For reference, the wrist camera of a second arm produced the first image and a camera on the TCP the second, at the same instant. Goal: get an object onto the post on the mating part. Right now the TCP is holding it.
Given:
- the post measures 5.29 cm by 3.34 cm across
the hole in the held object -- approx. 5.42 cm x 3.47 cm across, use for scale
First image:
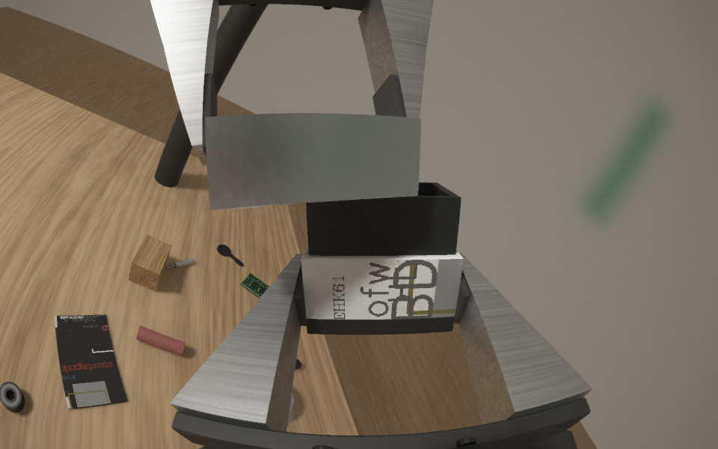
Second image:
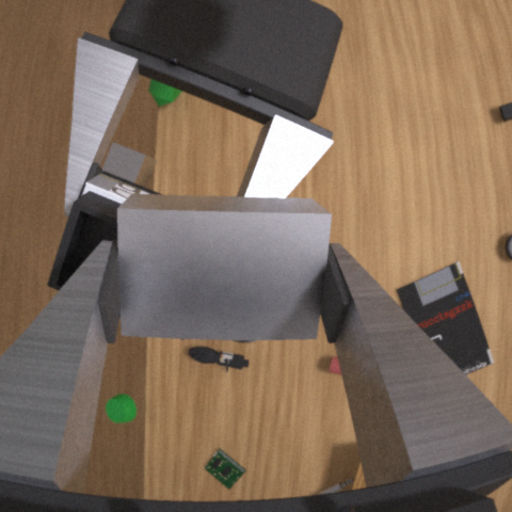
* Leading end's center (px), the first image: (308, 189)
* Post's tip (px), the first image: (381, 188)
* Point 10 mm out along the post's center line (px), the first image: (381, 162)
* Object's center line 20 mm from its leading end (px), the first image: (307, 127)
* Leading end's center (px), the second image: (220, 253)
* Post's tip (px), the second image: (129, 274)
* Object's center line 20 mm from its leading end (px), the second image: (222, 275)
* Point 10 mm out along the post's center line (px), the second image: (124, 285)
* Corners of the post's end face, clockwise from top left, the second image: (73, 201), (220, 260), (183, 340), (46, 285)
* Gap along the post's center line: 2.9 mm
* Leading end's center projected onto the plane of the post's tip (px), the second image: (219, 251)
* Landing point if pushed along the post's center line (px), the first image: (308, 198)
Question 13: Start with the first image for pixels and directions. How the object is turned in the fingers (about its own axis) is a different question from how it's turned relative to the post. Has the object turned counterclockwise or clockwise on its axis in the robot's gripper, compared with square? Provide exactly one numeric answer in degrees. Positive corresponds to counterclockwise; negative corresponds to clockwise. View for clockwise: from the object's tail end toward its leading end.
0
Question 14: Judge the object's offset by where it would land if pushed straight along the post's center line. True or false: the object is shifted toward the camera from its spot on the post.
True
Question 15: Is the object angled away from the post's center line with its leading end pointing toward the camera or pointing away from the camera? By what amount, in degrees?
0°
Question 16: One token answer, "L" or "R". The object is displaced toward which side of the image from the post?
L
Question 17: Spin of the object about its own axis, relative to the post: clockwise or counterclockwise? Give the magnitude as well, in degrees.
Counterclockwise, 21°
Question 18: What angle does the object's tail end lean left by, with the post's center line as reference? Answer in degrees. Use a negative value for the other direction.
-1
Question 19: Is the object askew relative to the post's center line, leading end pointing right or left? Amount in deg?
Left, 1°
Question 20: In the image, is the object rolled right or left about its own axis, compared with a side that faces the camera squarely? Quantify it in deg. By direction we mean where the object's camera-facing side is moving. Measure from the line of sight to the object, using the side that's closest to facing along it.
Right, 11°
